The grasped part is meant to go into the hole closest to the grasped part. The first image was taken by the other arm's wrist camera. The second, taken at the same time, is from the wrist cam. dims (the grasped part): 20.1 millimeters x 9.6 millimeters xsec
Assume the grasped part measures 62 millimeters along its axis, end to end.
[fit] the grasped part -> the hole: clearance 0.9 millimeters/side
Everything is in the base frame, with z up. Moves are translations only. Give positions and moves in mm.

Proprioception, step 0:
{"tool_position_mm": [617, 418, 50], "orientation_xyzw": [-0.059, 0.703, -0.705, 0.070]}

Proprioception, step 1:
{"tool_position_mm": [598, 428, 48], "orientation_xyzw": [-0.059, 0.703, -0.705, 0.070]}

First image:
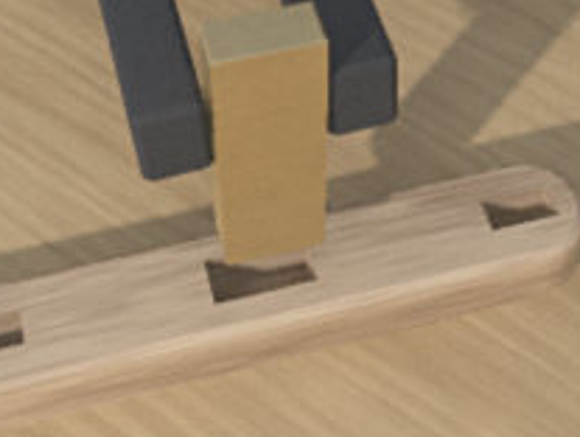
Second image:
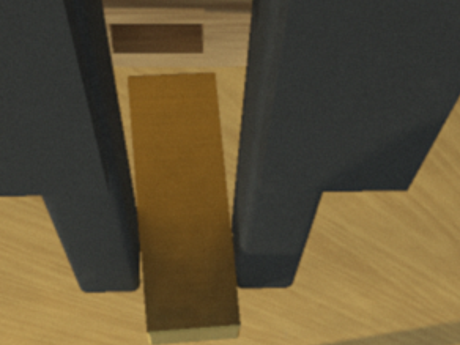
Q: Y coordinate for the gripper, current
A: 428 mm
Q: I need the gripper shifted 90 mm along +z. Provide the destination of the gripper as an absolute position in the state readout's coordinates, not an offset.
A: [598, 428, 138]
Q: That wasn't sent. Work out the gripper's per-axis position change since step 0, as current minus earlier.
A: [-19, 10, -2]
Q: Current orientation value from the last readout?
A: [-0.059, 0.703, -0.705, 0.070]
